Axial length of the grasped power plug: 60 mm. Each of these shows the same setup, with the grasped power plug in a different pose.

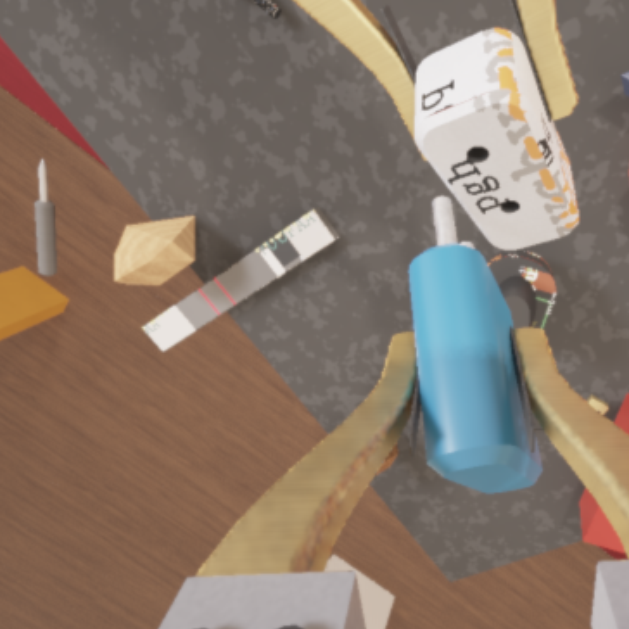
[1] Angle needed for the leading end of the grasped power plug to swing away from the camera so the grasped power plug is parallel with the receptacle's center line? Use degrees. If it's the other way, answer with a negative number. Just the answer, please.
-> -1.1
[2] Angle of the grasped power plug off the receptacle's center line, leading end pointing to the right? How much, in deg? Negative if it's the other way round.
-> -6.1
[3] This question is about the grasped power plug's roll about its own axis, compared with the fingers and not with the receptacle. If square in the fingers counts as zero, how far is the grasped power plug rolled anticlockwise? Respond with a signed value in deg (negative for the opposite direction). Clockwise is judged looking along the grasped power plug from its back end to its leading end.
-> 15.5
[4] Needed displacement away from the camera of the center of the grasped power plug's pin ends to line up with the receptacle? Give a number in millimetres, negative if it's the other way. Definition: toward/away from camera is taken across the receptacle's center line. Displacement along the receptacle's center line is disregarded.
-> -14

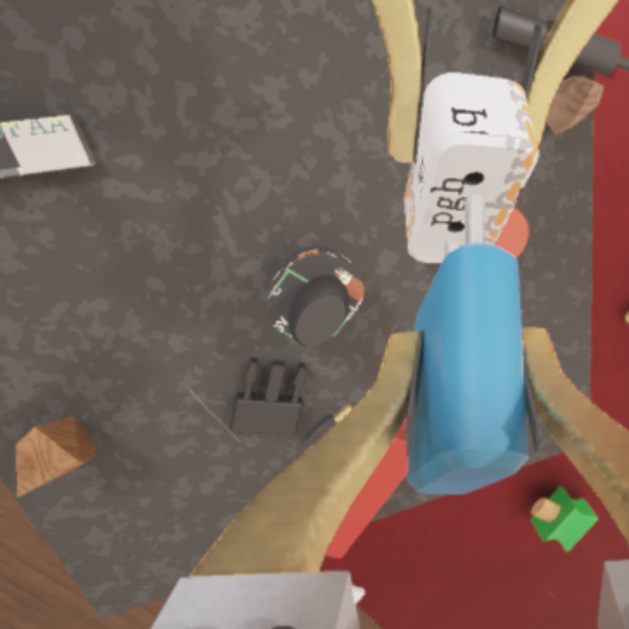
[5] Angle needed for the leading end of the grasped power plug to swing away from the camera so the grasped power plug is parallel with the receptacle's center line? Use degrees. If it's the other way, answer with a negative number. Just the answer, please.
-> -2.6
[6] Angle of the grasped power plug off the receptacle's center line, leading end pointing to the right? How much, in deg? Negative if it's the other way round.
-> 6.8
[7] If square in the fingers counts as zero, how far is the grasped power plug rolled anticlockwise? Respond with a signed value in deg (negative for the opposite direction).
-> -18.0
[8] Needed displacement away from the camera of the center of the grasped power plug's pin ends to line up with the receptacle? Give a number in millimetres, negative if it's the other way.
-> -2

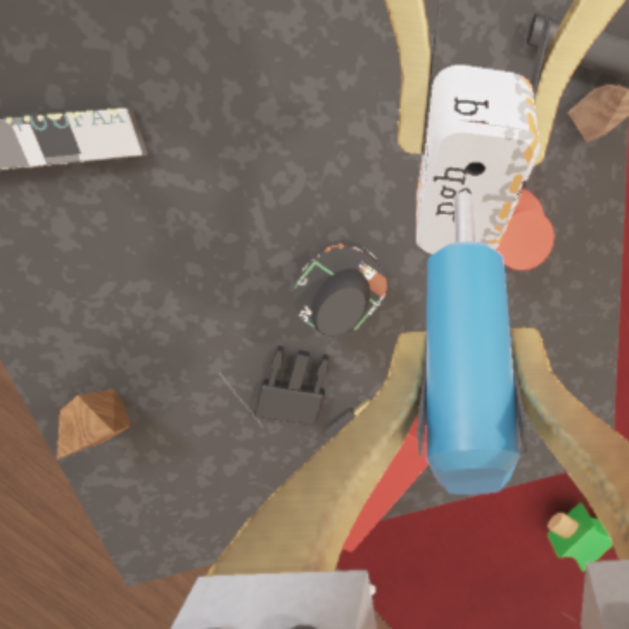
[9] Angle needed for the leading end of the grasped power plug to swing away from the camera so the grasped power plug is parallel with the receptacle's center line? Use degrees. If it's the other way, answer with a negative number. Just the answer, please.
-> 0.1
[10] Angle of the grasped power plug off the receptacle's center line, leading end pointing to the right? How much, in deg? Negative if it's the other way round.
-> -0.3
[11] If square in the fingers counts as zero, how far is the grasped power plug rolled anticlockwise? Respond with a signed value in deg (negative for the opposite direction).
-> 0.0
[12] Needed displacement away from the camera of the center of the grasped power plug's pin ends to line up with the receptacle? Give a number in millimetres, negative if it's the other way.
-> -2

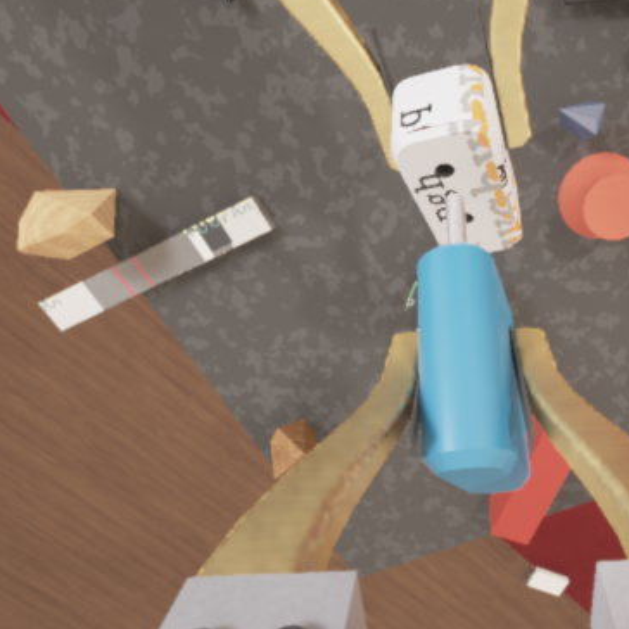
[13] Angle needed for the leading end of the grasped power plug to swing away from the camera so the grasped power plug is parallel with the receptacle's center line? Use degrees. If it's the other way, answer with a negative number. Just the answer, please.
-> -0.2
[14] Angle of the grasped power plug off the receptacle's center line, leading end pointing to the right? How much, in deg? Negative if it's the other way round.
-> -1.1
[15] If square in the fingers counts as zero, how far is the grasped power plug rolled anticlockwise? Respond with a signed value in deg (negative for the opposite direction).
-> 11.6
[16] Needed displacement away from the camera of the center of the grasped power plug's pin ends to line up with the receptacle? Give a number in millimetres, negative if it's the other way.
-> -1

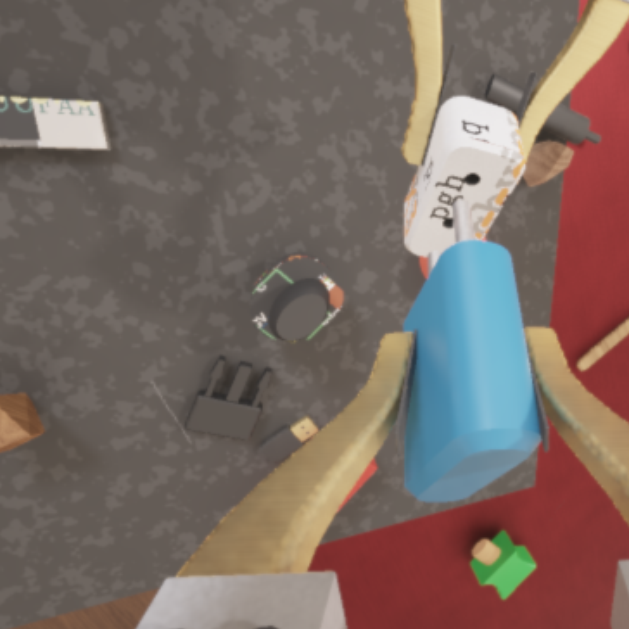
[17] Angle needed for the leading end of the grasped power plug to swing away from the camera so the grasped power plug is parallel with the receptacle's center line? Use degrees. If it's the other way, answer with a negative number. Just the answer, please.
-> -0.7
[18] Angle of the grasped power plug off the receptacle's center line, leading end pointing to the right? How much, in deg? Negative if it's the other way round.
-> -0.7
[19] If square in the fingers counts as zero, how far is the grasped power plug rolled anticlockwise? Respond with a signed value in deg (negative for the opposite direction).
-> -23.0
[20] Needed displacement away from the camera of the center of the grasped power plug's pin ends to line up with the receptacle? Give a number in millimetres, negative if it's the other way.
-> 12

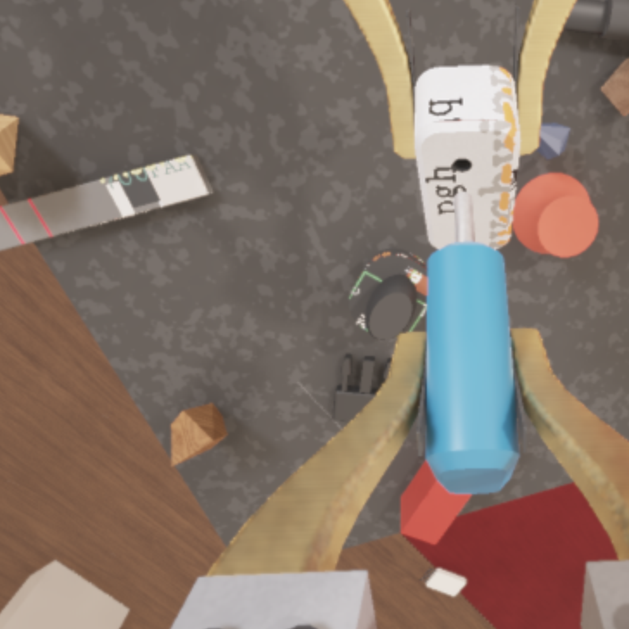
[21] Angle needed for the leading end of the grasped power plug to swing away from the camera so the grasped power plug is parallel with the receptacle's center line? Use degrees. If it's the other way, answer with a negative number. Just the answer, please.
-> 0.0
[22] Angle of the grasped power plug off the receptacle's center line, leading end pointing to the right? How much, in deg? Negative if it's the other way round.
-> 0.0
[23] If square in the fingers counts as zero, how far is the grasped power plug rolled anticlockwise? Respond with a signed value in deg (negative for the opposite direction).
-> 0.0
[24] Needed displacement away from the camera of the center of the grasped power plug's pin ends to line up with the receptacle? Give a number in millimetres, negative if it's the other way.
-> 0
